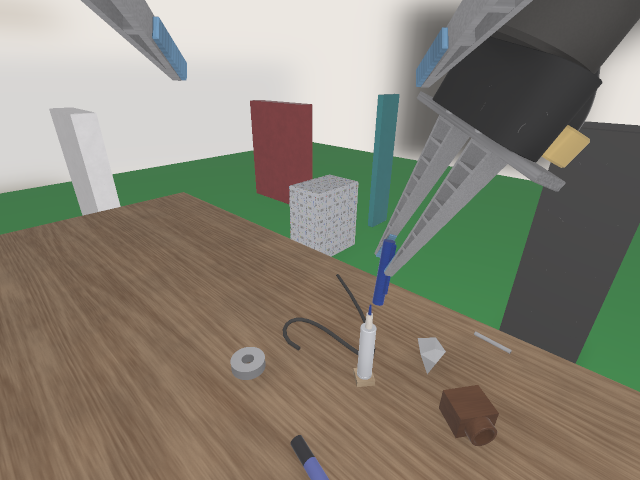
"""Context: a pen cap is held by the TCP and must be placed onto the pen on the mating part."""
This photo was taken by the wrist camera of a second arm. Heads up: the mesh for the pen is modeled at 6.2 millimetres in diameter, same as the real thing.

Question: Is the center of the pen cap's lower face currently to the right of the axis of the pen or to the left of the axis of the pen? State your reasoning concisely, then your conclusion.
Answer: Leading end at (377, 303), pen at (370, 305)
Gap along the axis ≈ 1.0 mm
Pushed straight on, it lands at (377, 304)
Its miss has a component of 6.9 px to the right
Scale that way ≈ 1.21 px/mm
Offset = 6.9 / 1.21 = 5.7 mm
Final answer: Right

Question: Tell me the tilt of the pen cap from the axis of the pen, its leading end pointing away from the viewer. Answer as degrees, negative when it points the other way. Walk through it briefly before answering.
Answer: If it were straight, the pen cap would be seen about 54° from end-on
It's seen about 64° from end-on
Its upper end leans 64 - 54 = 10° away from the viewer, so its leading end points toward the viewer
Final answer: -10

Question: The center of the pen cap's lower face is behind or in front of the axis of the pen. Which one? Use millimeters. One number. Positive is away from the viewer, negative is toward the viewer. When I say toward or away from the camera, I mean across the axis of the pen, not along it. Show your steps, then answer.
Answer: Leading end at (377, 303), pen at (370, 305)
Gap along the axis ≈ 1.0 mm
Pushed straight on, it lands at (377, 304)
Its miss has a component of 2.1 px away from the viewer
Scale that way ≈ 0.71 px/mm
Offset = 2.1 / 0.71 = 3.0 mm
Final answer: 3.0

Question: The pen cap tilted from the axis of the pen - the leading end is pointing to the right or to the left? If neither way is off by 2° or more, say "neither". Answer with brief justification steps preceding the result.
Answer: Leading end at (377, 303)
50 mm back along its center line: (388, 247)
If it were straight, that would be at (383, 250)
The difference has a component of 4.9 px to the right
At about 1.29 px/mm, that's 4.9 / 1.29 = 3.8 mm
Its upper end leans asin(3.8 / 50) = 4° that way, so its leading end points to the left
Final answer: Left
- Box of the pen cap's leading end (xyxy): [372, 300, 383, 305]
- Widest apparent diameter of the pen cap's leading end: 12 px
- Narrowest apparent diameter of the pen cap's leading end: 5 px
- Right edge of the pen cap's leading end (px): (383, 304)
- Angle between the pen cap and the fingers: 23°
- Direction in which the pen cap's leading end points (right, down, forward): [-0.12, 0.95, 0.29]
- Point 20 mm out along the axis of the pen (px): (372, 285)
